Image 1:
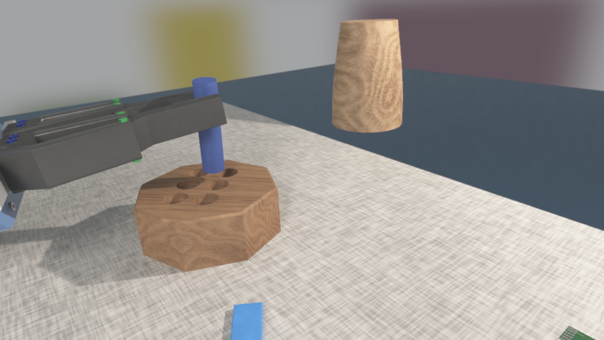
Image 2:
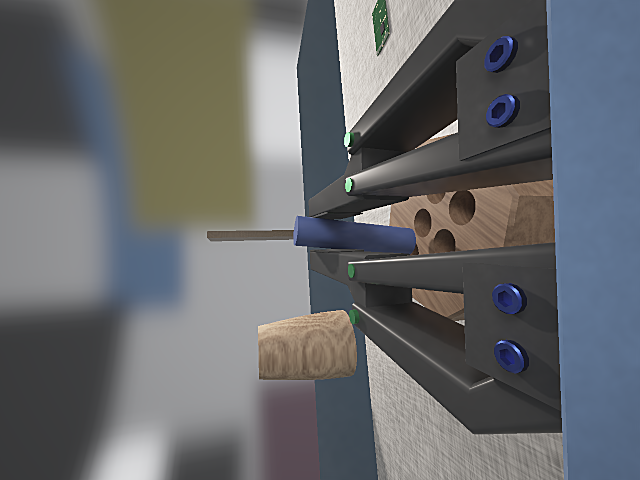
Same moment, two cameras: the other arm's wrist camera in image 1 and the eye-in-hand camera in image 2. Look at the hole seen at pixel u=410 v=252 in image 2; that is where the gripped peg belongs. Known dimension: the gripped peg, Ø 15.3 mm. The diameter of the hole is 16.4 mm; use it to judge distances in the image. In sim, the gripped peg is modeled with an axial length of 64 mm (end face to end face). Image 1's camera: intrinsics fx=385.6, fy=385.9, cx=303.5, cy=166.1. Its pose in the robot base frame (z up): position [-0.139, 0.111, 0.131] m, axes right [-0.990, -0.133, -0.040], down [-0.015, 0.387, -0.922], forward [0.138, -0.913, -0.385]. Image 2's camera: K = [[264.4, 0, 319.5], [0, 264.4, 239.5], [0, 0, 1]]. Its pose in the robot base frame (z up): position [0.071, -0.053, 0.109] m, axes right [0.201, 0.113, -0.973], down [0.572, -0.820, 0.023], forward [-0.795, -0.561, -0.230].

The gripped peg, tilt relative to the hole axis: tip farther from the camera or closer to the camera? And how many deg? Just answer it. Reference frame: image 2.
0.1° closer
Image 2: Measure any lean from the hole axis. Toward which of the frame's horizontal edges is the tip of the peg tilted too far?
Toward the bottom edge
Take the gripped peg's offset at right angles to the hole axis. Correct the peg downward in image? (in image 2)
Yes
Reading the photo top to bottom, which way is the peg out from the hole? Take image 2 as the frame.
Toward the top
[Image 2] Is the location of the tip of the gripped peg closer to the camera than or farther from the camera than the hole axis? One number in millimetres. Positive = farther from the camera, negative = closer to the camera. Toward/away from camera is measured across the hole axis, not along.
-11
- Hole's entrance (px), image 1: (226,172)
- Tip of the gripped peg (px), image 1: (213,168)
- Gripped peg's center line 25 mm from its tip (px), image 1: (210,136)
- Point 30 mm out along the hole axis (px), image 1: (222,134)
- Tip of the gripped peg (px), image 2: (408,241)
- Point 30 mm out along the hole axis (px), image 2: (365,254)
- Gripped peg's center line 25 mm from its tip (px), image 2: (366,237)
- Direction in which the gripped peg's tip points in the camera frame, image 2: [0.97, 0.09, 0.22]
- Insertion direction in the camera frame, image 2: [0.97, -0.02, 0.23]
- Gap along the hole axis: 8 mm
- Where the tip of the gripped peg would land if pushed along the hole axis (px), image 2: (421,241)
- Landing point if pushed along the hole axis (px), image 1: (215,179)
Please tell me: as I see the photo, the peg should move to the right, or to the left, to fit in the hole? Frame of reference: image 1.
To the right
